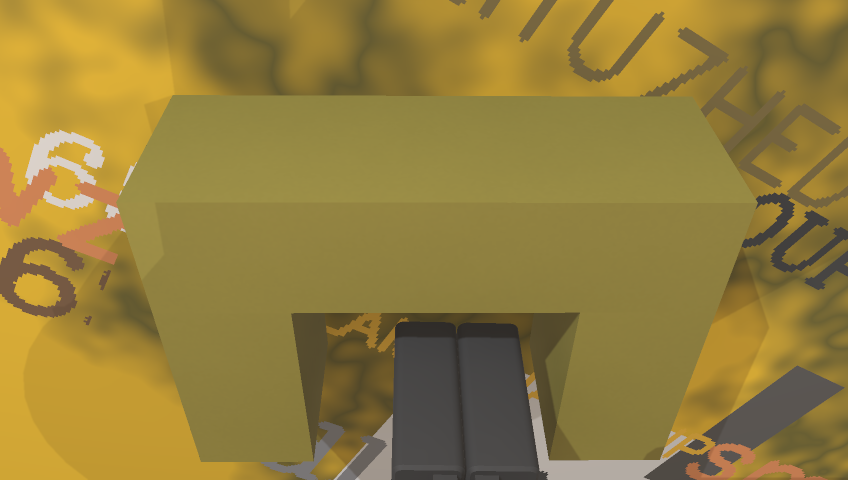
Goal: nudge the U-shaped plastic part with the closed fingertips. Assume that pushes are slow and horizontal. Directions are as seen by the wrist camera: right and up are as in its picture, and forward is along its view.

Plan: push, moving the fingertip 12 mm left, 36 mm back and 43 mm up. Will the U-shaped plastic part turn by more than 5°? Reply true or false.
false

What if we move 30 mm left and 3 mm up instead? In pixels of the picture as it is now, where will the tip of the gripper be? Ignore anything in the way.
(283, 352)

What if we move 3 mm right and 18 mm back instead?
(476, 393)

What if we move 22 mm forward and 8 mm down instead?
(447, 389)
